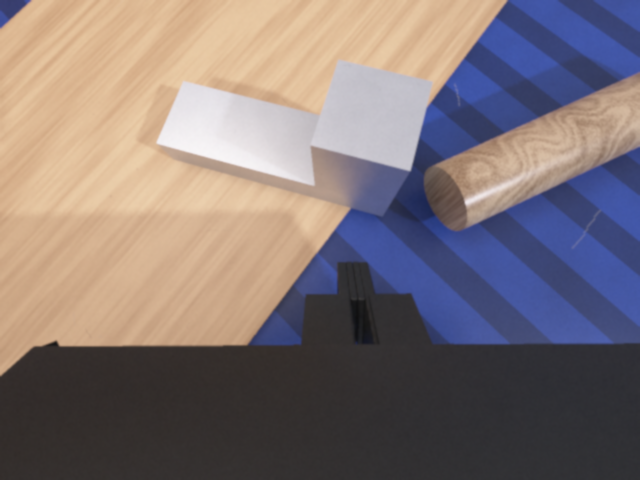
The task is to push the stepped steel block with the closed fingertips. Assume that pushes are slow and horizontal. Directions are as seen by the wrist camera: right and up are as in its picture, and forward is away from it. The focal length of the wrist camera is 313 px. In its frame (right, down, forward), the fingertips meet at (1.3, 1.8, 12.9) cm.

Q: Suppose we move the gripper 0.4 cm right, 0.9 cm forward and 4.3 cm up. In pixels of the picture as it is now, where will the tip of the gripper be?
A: (358, 183)

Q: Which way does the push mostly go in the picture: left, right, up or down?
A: up

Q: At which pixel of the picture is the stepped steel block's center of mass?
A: (312, 146)

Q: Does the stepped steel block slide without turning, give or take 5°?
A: No.

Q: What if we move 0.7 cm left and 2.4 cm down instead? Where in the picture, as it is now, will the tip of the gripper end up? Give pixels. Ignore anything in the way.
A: (334, 340)

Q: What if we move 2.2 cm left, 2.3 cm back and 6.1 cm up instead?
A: (292, 112)
